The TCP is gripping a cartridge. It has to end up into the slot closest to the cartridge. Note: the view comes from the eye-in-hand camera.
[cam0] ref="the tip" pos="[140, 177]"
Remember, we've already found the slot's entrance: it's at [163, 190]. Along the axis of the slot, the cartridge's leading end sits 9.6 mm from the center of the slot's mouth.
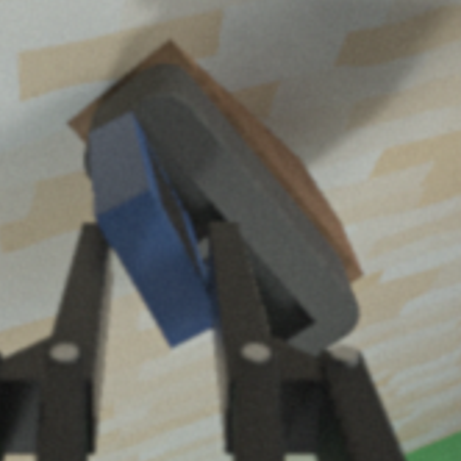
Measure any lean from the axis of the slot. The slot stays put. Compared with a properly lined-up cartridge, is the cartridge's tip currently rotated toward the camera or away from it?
The tip is rotated 4° away from the camera.
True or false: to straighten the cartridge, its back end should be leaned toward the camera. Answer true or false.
false
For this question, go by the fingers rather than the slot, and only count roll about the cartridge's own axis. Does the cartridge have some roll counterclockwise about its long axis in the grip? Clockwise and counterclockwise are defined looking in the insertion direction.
Yes
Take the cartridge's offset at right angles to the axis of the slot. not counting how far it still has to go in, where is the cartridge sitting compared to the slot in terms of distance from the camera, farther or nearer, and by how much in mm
nearer, 8.3 mm
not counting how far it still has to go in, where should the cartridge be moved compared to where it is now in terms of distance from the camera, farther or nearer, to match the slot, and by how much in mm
farther, 8.3 mm
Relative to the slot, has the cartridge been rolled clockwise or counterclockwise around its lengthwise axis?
Clockwise
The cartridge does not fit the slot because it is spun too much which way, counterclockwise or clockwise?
clockwise
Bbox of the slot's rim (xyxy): [94, 121, 229, 255]
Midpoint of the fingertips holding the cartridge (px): [160, 253]
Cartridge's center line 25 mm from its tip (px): [146, 206]
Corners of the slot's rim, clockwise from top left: [94, 158], [142, 121], [229, 221], [182, 255]
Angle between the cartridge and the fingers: 7 deg
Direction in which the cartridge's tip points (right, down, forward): [-0.09, -0.37, 0.92]
